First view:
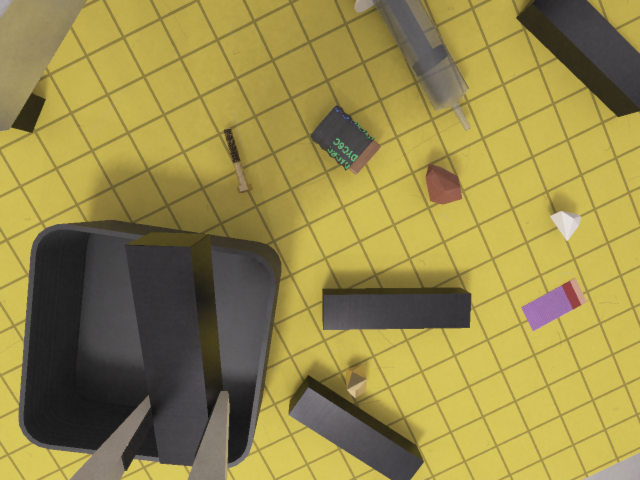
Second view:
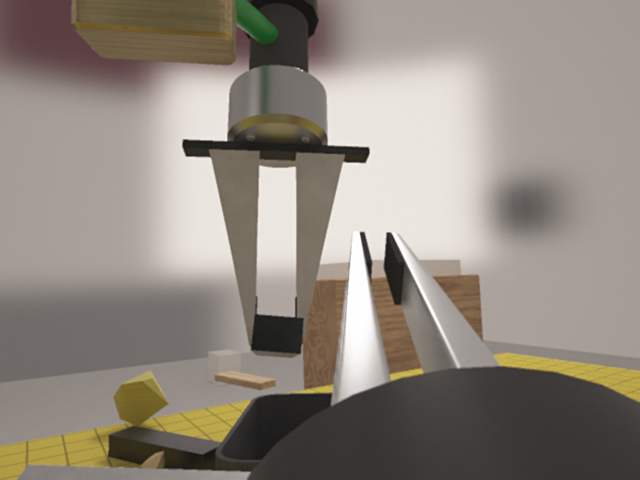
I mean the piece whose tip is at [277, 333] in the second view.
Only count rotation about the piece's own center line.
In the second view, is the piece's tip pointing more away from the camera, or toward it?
toward
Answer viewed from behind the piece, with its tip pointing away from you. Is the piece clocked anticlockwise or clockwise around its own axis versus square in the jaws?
anticlockwise
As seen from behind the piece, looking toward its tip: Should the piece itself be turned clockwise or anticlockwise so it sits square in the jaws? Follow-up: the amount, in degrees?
4.8° clockwise
